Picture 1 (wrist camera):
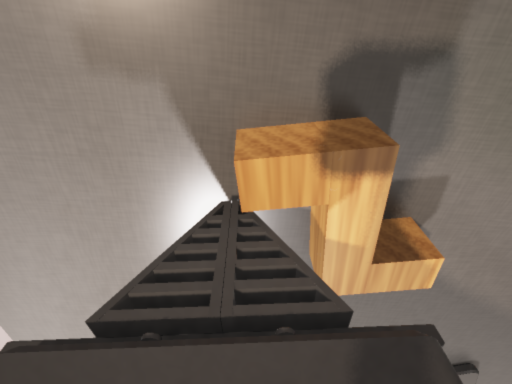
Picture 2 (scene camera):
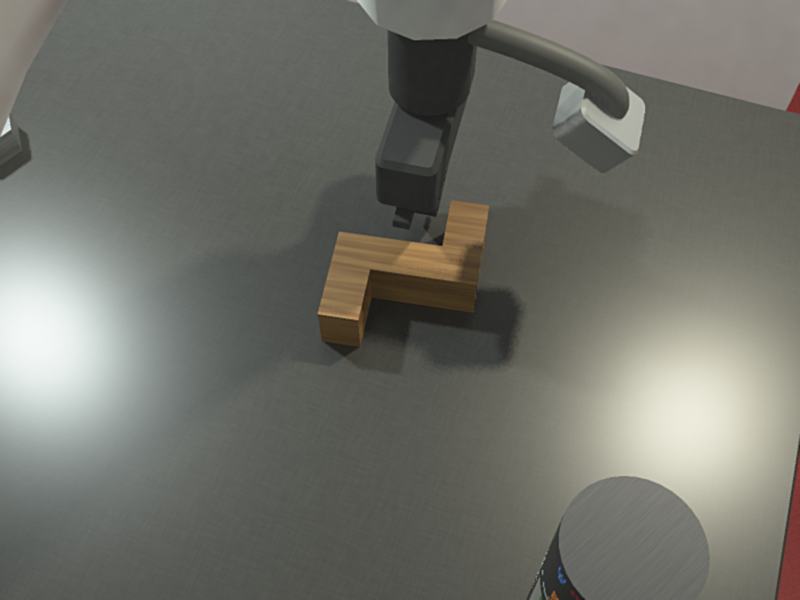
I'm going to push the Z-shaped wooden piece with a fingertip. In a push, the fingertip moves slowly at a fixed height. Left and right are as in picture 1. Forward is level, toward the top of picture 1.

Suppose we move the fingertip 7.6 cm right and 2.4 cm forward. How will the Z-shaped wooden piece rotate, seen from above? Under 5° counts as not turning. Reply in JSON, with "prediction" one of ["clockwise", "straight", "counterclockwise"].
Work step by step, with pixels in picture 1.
The push goes from (233, 213) to (403, 169).
In picture 1, it goes mostly right.
The center of mass is at (341, 215). Projected to the push's height, it's at (338, 208).
The push's line passes above the center of mass.
Pushing right, above the center of mass, turns it clockwise.
Answer: {"prediction": "clockwise"}

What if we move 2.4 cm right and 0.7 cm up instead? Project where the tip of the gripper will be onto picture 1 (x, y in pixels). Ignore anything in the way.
(283, 222)
